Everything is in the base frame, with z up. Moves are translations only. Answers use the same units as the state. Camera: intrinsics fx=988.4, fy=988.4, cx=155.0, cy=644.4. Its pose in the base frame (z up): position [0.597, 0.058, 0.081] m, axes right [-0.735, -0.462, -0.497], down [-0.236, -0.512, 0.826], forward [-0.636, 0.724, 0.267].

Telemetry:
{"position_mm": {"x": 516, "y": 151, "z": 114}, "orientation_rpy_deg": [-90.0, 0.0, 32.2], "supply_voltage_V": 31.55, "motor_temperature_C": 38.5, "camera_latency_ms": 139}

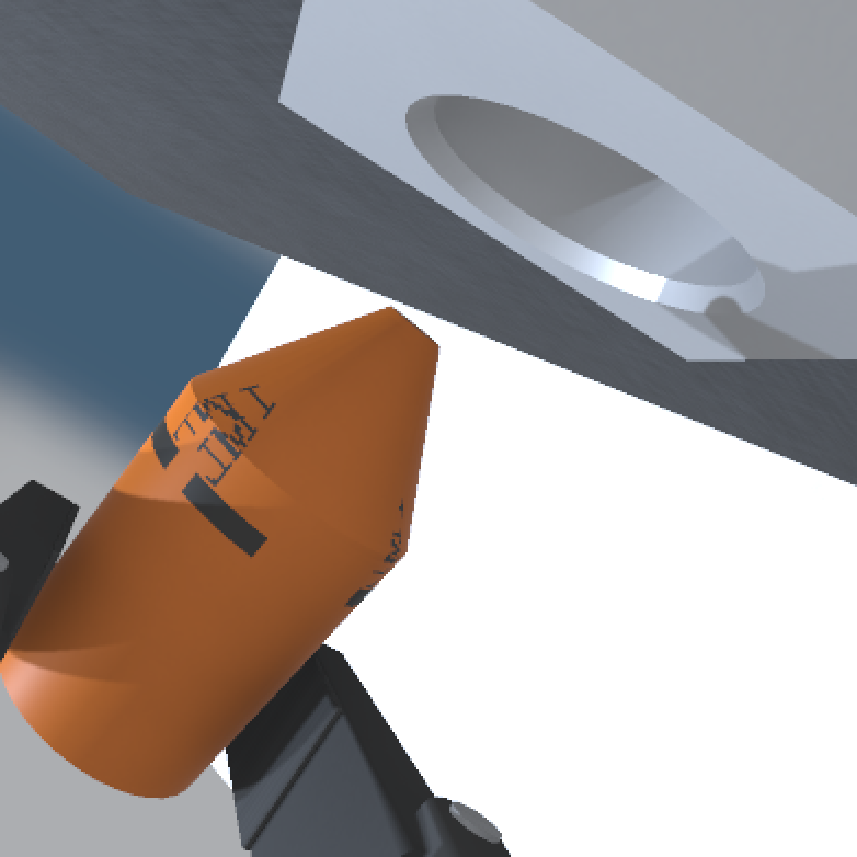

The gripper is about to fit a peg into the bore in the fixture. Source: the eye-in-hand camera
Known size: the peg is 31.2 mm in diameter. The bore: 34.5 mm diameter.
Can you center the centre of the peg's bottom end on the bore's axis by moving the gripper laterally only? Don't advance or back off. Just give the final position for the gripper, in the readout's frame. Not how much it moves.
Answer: {"x": 513, "y": 144, "z": 114}
